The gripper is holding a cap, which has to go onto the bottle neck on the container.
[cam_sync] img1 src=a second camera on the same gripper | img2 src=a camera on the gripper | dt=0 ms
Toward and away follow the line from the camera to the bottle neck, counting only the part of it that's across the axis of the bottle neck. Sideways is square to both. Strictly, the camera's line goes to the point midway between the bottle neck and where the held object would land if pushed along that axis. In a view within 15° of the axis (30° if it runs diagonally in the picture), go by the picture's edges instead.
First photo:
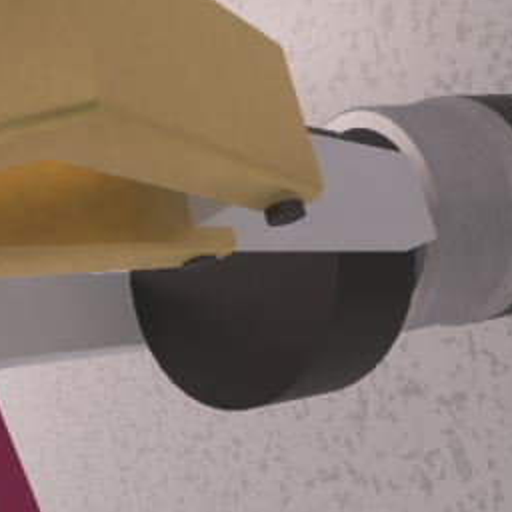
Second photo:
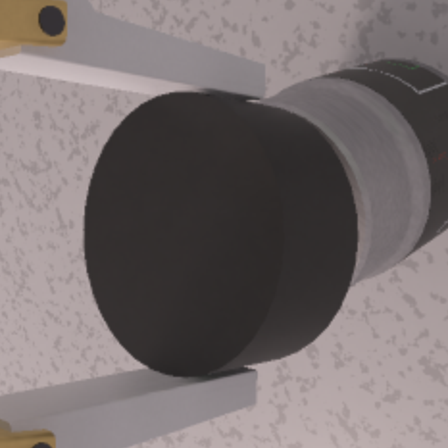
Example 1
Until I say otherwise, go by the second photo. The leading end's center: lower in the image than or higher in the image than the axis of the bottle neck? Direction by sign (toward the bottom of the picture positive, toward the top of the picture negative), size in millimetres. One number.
2.5

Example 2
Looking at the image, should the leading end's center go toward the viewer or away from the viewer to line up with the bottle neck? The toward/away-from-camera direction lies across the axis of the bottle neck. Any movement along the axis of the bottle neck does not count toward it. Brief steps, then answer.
The second photo: leading end at (248, 232), bottle neck at (274, 208)
The first photo: leading end at (301, 260), bottle neck at (360, 222)
Let g be the gap along the axis, d the offset away from the second photo's camera, and s the offset downward in the second photo
s ≈ 2.5 mm
In the second photo it looks 7.2 mm out along the axis: 0.64 g + 0.77 d - 0.01 s = 7.2
In the first photo it looks 6.2 mm across the axis (down is positive): -0.79 d + 0.62 s = 6.2
Solving: g = 18.4 mm, d = -5.9 mm
Answer: away

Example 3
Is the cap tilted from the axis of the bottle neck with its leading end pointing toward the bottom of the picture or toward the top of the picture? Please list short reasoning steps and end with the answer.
Leading end at (248, 232)
20 mm back along its center line: (183, 233)
If it were straight, that would be at (187, 262)
The difference has a component of 27.7 px toward the top of the picture
At about 5.04 px/mm, that's 27.7 / 5.04 = 5.5 mm
Its tail end leans asin(5.5 / 20) = 16° that way, so its leading end points toward the bottom of the picture
Answer: down
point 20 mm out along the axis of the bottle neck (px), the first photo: (286, 232)
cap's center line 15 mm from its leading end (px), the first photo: (251, 261)
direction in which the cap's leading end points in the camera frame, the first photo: [0.69, 0.02, 0.72]
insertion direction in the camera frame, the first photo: [0.85, -0.11, 0.51]
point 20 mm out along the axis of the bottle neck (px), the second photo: (221, 232)
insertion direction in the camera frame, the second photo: [0.65, -0.27, 0.71]
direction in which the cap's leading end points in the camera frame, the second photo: [0.69, 0.02, 0.72]
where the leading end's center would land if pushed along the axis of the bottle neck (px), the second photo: (296, 209)
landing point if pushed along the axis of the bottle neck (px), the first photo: (369, 249)
